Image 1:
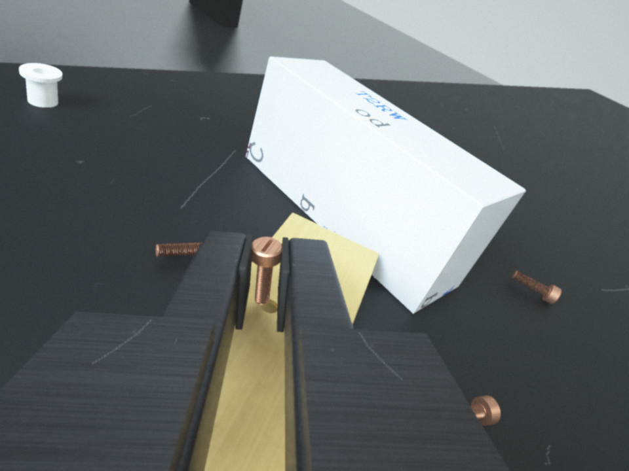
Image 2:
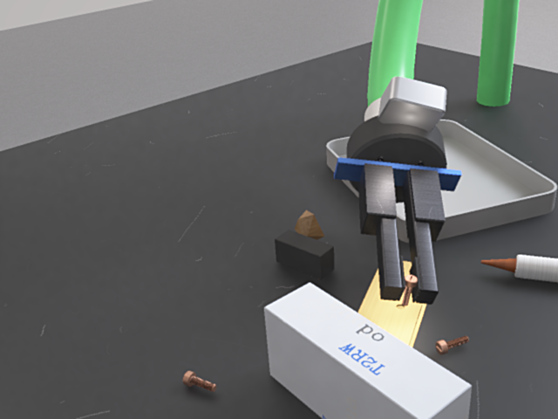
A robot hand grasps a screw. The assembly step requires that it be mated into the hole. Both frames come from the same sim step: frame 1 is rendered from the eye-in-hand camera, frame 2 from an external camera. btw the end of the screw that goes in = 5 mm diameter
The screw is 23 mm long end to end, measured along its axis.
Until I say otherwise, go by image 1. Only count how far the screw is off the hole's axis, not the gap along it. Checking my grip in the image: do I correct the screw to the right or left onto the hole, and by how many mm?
Right, 3.1 mm

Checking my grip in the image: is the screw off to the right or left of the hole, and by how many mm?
Left, 3.1 mm

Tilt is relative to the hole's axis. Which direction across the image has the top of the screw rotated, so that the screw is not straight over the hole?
Left

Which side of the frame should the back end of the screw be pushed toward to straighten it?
Right
